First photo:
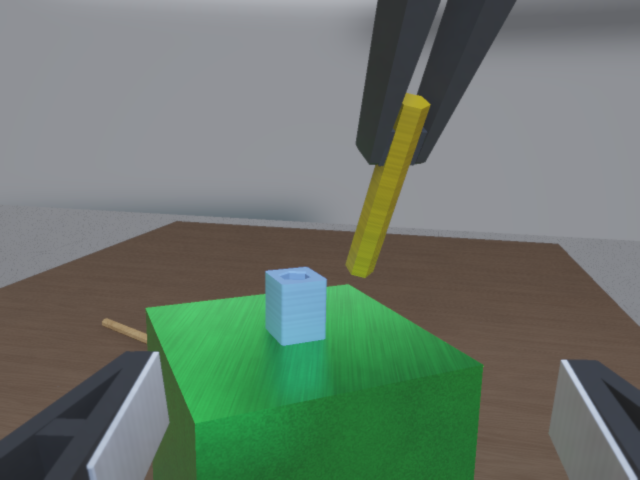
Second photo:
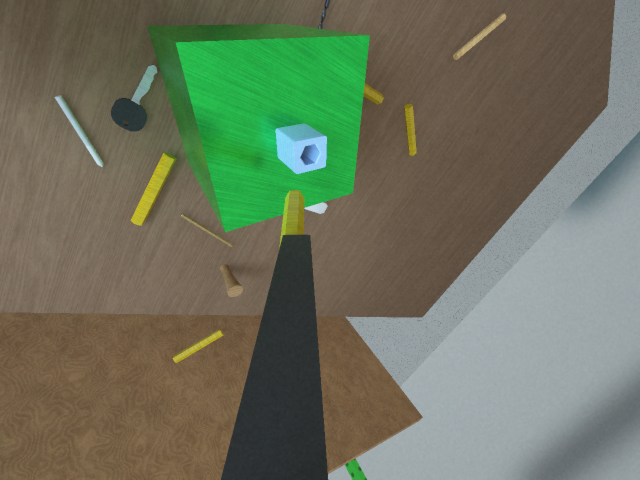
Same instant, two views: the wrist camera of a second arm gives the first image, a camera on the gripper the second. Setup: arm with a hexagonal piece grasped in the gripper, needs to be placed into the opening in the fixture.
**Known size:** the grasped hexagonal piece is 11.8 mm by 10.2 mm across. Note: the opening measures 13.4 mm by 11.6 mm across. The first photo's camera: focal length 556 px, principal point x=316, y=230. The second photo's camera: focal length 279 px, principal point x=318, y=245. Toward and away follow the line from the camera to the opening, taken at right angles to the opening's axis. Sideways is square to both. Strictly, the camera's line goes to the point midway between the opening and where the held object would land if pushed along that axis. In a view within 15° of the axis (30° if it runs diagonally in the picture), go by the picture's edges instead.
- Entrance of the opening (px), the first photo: x=295, y=275
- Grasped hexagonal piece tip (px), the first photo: x=359, y=268
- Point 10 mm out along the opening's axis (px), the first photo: x=295, y=252
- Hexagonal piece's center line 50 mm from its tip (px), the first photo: x=392, y=165
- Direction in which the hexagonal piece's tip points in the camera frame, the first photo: [-0.19, 0.77, 0.61]
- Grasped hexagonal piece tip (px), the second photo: x=294, y=197
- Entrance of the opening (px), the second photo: x=310, y=155
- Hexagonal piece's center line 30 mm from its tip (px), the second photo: x=292, y=225
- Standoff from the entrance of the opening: 4.7 mm
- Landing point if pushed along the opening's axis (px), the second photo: x=291, y=194
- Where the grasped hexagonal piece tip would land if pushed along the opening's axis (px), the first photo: x=358, y=279
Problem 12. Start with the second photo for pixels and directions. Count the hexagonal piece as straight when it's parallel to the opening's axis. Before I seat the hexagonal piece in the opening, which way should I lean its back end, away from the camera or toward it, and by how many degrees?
Away from the camera, by 21 degrees.
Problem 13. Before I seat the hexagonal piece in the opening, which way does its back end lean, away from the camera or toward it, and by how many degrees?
Toward the camera, by 21 degrees.
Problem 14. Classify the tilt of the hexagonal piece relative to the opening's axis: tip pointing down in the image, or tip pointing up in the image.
Up
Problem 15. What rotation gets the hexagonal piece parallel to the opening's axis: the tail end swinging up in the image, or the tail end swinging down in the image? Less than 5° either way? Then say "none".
Up
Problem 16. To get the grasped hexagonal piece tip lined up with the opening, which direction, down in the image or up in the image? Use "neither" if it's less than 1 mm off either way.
Up
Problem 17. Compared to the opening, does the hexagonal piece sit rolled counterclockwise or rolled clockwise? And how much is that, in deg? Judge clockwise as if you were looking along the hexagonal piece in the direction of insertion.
0°
